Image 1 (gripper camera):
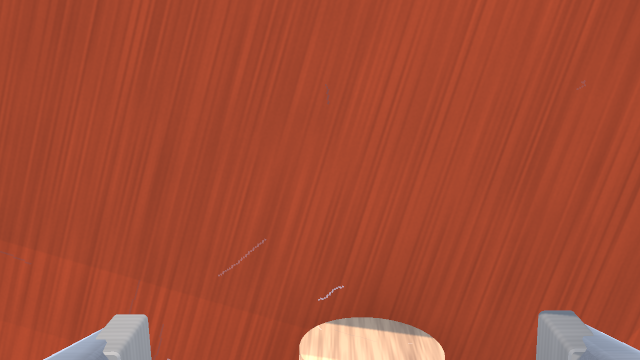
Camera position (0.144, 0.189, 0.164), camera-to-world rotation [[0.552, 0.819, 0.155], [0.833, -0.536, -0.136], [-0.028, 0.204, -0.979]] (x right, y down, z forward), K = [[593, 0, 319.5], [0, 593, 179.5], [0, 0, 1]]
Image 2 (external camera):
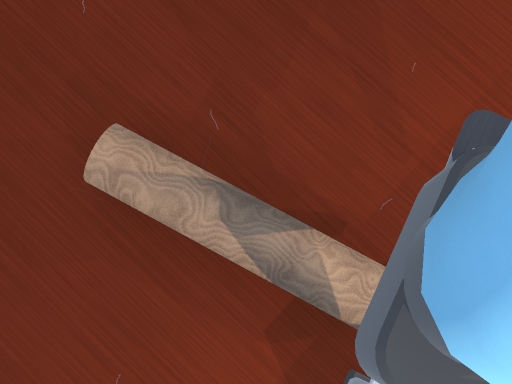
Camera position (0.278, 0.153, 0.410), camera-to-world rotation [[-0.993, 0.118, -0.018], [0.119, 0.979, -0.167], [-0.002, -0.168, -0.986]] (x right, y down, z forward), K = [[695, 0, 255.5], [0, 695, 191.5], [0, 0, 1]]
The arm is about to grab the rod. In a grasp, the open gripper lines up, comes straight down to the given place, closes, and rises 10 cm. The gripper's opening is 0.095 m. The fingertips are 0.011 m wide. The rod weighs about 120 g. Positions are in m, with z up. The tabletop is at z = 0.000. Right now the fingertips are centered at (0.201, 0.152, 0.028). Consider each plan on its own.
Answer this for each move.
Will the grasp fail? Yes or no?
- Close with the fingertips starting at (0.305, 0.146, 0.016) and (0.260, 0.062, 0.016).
No
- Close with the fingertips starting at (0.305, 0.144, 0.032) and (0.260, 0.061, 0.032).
Yes
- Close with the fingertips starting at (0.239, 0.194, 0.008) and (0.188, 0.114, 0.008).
No
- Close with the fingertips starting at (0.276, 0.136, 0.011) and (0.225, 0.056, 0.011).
No
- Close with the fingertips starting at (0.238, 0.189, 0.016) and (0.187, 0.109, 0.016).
No
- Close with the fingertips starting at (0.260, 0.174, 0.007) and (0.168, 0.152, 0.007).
Yes
